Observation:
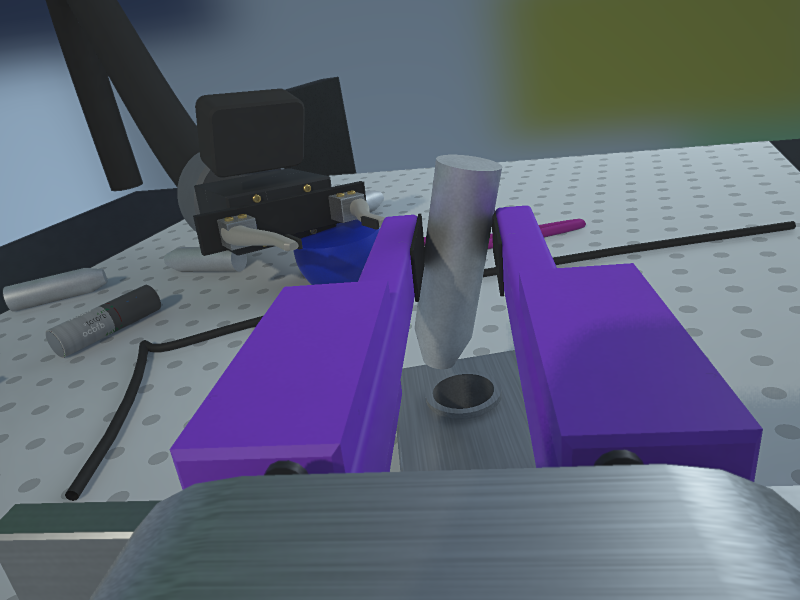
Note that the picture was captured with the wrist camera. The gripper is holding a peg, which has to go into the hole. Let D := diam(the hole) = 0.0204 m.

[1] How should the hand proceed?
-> Swing the peg's tail end 14° left, pivoting on its leading end. Move the peg 6.6 mm right and 1.9 mm toward the camera. Then slide it straight in.

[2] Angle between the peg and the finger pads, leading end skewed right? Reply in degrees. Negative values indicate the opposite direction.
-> -12
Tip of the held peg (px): (438, 360)
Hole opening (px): (463, 390)
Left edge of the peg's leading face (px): (422, 359)
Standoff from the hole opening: 11.5 mm
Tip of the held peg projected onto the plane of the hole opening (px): (443, 389)
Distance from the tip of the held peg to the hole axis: 6.9 mm
